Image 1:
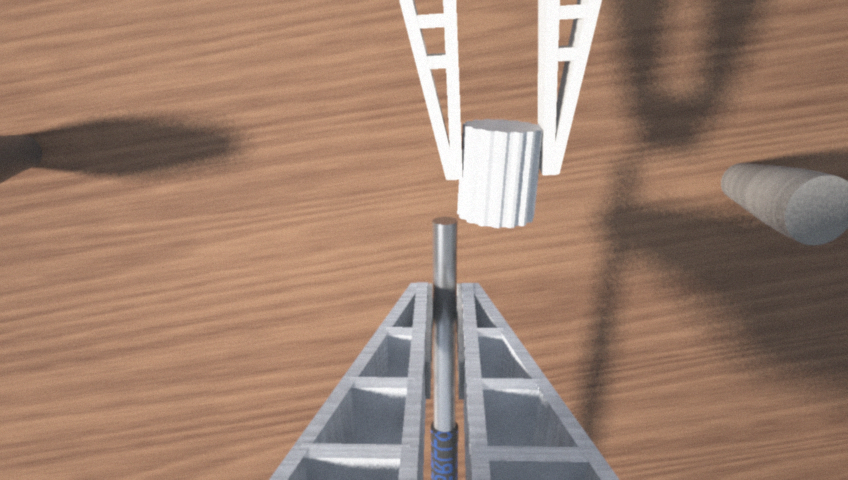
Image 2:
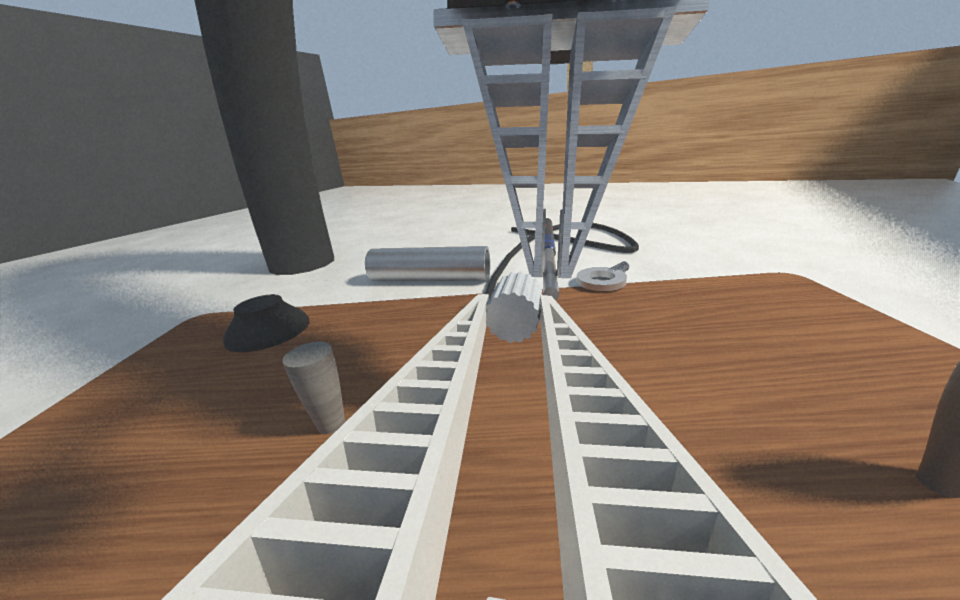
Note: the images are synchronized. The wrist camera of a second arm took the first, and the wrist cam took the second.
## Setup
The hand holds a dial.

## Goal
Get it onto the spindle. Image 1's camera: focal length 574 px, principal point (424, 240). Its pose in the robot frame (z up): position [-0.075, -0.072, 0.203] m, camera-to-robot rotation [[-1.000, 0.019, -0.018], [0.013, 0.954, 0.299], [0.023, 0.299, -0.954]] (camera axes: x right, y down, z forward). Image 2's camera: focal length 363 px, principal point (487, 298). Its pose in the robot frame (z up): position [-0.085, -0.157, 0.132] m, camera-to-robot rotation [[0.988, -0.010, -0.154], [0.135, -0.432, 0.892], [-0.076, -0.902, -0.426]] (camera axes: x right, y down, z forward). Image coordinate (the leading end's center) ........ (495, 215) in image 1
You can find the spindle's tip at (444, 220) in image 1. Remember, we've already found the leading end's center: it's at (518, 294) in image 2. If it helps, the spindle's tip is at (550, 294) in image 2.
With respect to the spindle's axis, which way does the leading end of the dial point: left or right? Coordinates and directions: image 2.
Right
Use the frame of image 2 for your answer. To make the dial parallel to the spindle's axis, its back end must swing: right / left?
Right
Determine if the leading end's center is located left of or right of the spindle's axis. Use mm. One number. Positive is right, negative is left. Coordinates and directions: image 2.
-11.5
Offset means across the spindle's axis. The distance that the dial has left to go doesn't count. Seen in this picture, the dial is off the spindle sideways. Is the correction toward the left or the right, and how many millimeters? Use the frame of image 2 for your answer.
Toward the right, 11.5 mm
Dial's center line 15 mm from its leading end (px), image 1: (500, 149)
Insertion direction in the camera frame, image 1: [0.01, 0.93, 0.36]
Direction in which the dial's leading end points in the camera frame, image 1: [-0.03, 0.93, 0.36]
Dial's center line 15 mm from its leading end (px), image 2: (513, 311)
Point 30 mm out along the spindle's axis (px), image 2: (553, 333)
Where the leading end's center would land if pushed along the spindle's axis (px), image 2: (518, 292)
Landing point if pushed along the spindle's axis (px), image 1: (495, 221)
